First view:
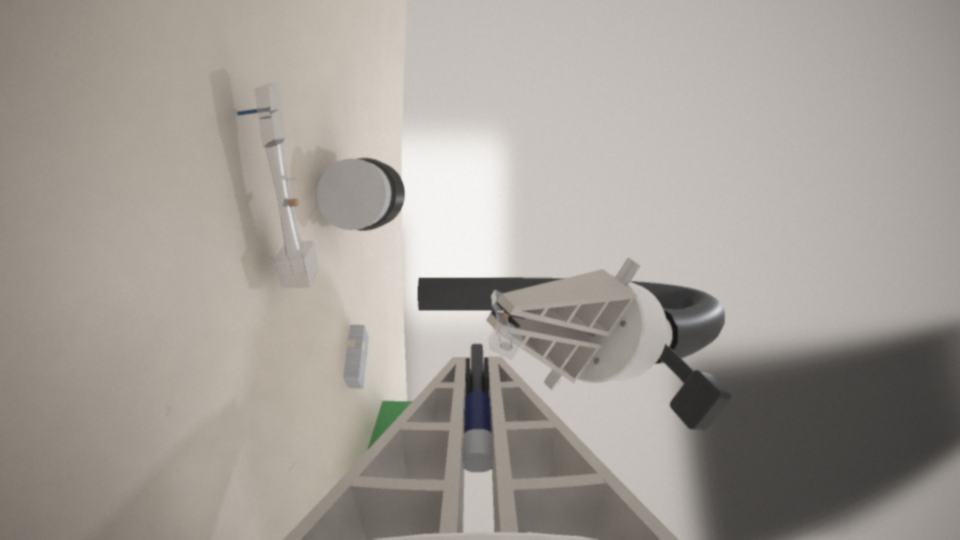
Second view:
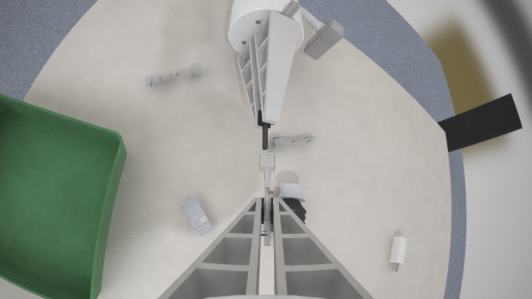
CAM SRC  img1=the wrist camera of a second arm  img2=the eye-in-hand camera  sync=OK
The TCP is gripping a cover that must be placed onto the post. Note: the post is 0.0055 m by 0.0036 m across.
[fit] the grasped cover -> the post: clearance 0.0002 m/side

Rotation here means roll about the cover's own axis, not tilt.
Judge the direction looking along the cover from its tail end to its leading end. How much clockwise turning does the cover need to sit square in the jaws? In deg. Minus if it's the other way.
0.0
